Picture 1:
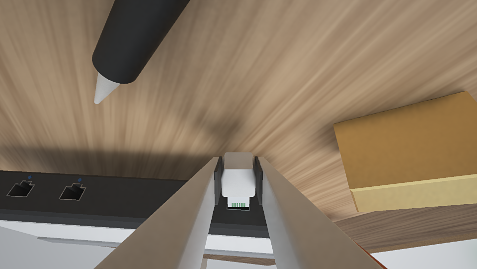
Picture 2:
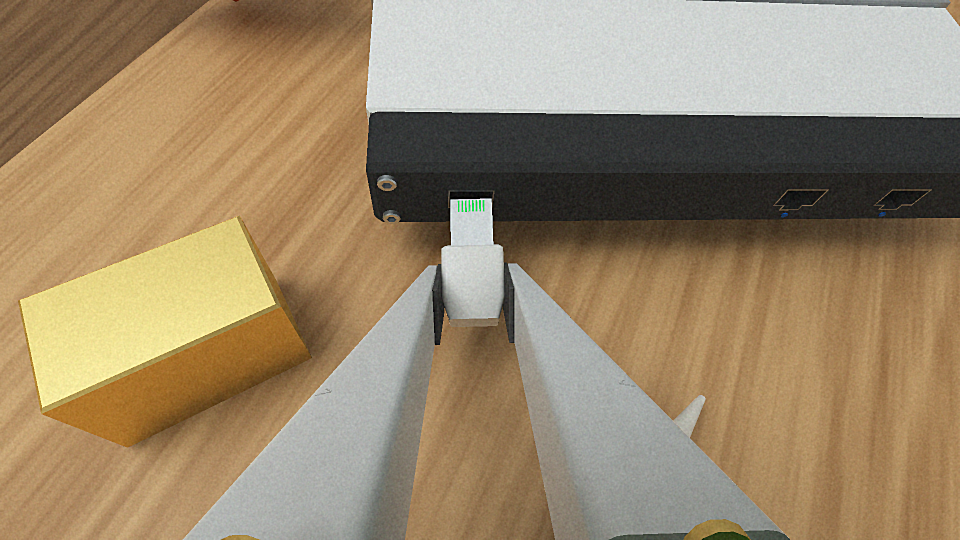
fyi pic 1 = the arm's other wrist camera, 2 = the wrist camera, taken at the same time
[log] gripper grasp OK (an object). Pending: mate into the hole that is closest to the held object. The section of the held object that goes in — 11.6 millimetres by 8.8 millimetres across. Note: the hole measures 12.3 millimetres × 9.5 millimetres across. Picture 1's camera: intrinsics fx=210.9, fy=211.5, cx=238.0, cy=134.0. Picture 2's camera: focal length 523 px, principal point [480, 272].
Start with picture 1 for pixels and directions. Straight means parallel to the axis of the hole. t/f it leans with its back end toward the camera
false
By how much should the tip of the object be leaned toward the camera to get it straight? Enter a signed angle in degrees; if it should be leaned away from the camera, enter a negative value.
-12.1°
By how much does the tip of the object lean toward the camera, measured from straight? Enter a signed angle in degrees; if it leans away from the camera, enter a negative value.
12.1°
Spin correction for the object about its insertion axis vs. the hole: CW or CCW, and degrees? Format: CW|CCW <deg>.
CW 4.0
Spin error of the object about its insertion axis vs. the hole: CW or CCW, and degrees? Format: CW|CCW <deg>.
CCW 4.0
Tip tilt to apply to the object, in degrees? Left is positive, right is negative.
-2.4°
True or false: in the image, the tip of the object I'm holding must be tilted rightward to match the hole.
True
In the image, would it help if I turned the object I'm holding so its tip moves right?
Yes
